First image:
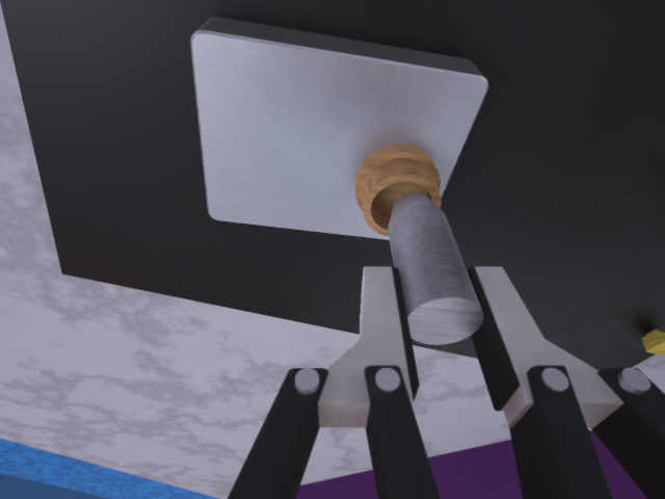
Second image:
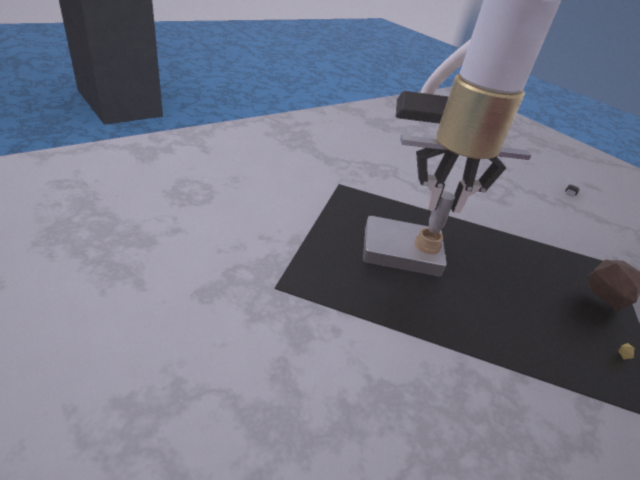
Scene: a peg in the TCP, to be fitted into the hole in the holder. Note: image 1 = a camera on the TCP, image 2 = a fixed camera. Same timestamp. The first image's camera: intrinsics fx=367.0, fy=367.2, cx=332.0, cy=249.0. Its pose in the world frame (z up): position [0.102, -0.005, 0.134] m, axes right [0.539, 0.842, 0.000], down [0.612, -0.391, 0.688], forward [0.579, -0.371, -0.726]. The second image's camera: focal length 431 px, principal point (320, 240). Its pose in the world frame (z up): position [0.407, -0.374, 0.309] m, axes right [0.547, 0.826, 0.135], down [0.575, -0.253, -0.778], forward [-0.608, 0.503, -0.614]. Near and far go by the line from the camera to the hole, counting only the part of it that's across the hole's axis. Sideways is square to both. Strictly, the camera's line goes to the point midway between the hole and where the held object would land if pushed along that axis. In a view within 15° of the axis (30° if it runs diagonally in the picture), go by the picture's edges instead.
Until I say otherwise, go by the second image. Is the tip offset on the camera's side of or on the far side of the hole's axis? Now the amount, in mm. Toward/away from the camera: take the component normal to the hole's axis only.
far side, 3.9 mm

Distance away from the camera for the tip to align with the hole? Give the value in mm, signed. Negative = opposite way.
-3.9

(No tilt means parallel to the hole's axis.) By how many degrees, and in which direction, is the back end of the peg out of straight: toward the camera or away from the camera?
2°, away from the camera

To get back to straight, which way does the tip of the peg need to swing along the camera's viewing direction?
Away from the camera

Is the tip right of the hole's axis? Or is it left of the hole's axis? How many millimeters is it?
right, 0.9 mm
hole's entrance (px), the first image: (401, 208)
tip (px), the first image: (411, 207)
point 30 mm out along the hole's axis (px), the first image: (416, 272)
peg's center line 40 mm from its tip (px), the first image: (437, 302)
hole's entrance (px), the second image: (431, 234)
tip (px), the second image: (434, 230)
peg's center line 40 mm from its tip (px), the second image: (444, 200)
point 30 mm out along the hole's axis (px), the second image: (439, 212)
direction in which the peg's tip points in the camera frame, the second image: [-0.14, 0.80, 0.59]
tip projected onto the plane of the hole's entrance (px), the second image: (433, 233)
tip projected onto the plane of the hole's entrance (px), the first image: (409, 200)

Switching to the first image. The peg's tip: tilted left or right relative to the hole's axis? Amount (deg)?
left, 1°
